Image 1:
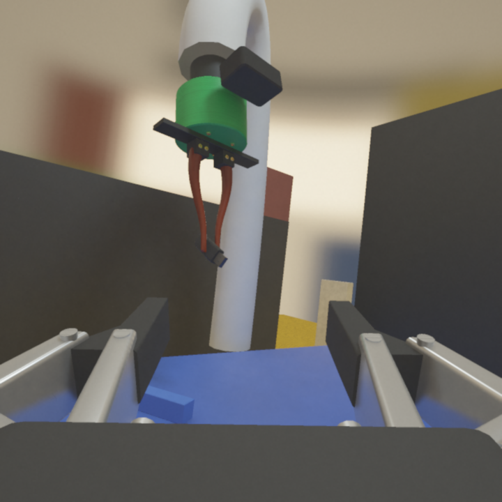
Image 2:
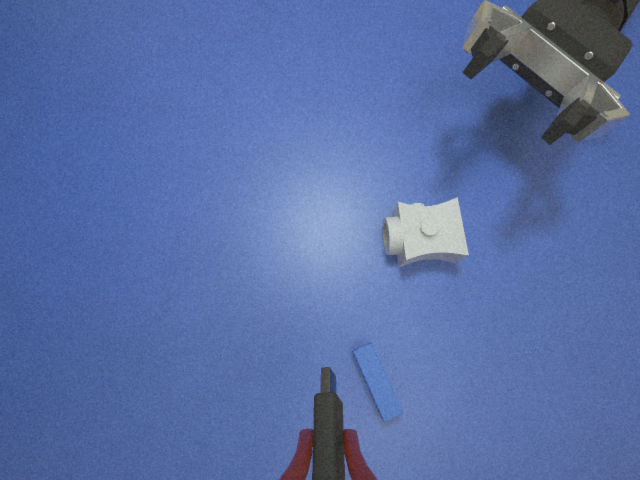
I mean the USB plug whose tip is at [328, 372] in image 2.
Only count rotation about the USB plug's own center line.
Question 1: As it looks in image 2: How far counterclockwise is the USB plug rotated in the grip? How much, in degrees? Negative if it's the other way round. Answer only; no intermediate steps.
15

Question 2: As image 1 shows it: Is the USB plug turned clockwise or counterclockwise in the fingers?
Clockwise

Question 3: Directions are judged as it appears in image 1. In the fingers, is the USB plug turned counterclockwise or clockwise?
Clockwise
